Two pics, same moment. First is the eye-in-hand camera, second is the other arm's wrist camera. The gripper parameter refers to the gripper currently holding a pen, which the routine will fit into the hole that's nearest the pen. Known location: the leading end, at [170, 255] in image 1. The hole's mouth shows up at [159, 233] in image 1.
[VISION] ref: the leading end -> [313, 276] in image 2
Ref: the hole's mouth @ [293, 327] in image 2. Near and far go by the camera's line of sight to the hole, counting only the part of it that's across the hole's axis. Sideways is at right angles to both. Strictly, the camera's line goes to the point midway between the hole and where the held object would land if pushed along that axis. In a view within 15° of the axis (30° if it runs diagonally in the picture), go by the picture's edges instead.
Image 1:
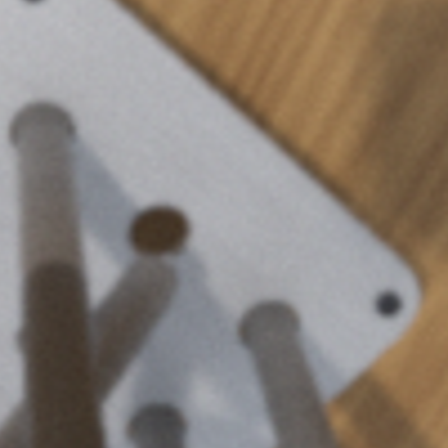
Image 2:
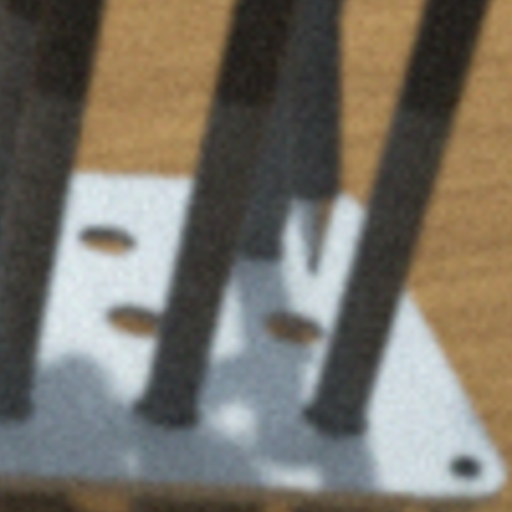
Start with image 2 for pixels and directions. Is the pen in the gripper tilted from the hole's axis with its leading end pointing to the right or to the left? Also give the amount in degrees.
Right, 14 degrees

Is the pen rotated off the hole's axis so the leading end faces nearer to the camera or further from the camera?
Nearer

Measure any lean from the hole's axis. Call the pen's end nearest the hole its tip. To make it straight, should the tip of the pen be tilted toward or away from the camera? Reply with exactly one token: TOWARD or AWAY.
AWAY
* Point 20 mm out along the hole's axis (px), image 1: [175, 299]
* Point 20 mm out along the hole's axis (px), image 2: [326, 206]
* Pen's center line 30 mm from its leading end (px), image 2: [314, 63]
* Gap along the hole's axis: 9 mm
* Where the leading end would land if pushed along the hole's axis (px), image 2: [299, 327]
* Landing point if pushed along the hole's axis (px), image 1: [163, 228]
